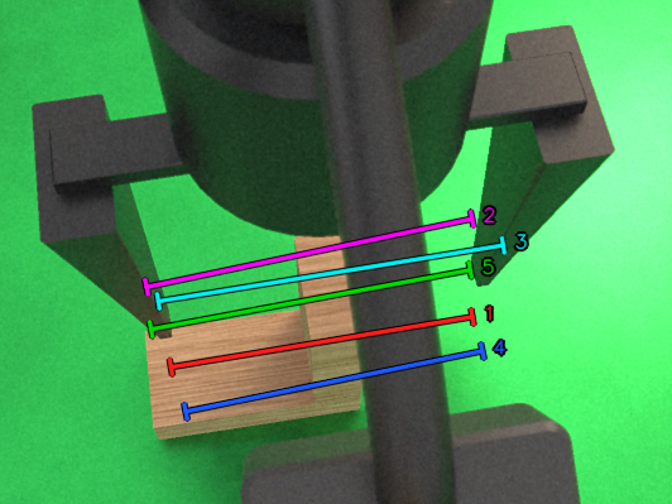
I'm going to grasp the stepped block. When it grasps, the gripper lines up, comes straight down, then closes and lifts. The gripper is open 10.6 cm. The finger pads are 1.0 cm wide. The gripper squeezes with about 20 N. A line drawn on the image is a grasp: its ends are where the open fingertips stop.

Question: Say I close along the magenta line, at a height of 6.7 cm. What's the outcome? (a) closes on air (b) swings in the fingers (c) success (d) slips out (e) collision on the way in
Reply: c
